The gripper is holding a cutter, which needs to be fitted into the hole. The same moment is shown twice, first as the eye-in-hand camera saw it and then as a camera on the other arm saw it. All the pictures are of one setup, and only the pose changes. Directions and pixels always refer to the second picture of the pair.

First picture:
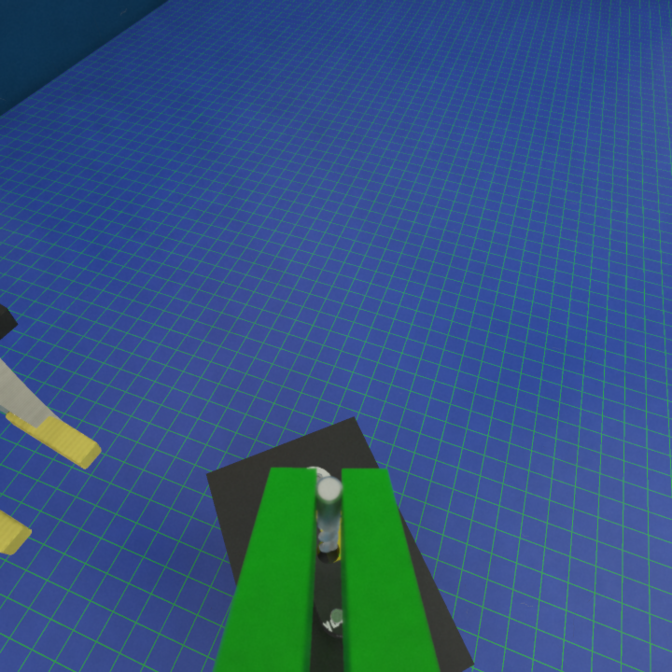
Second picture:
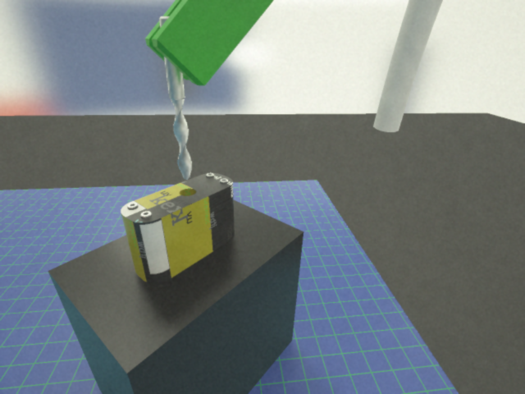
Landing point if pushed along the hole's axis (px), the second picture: x=187, y=192
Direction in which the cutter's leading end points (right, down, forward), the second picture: [-0.02, 0.88, 0.48]

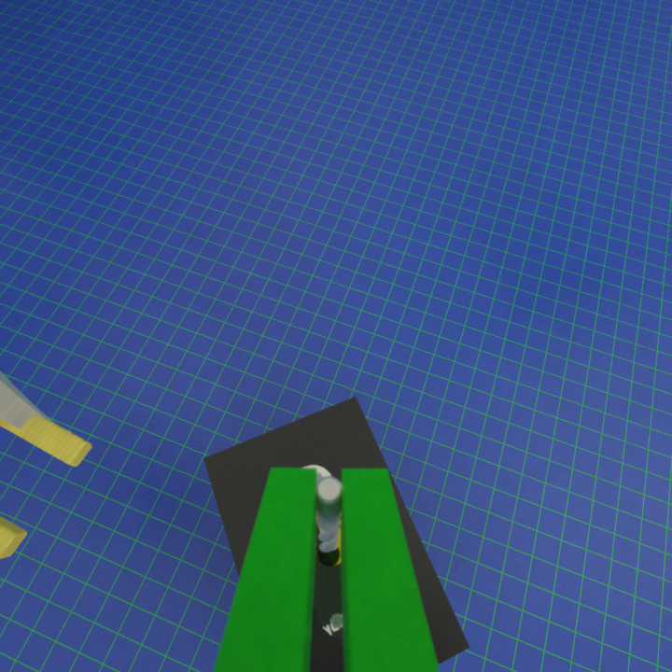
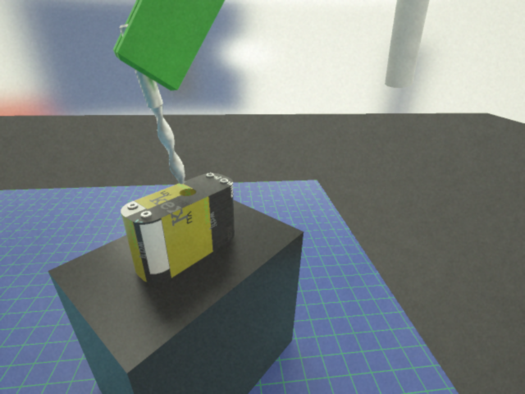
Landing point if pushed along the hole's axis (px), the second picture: x=182, y=193
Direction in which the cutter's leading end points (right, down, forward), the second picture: [0.14, 0.83, 0.54]

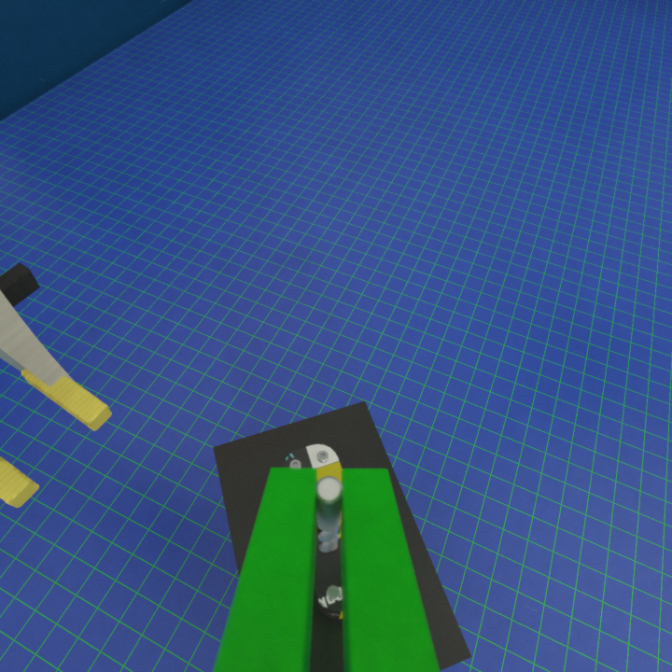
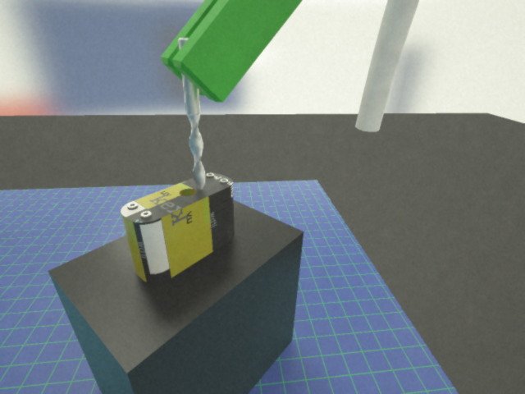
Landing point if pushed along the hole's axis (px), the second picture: x=200, y=189
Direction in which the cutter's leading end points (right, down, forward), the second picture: [-0.02, 0.88, 0.48]

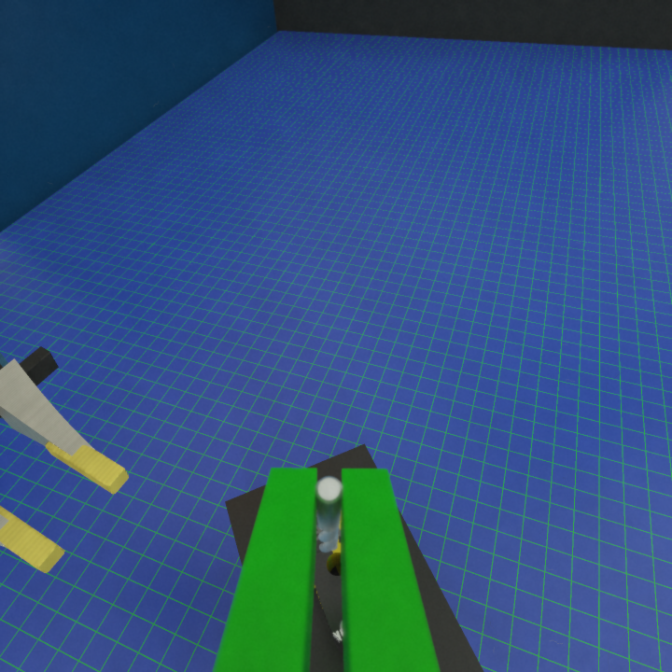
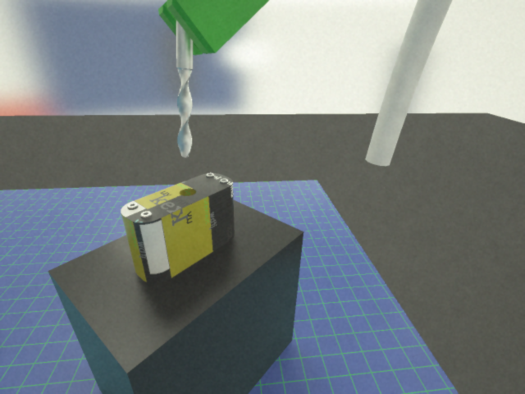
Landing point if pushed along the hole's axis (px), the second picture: x=189, y=194
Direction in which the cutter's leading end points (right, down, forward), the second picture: [-0.10, 0.93, 0.36]
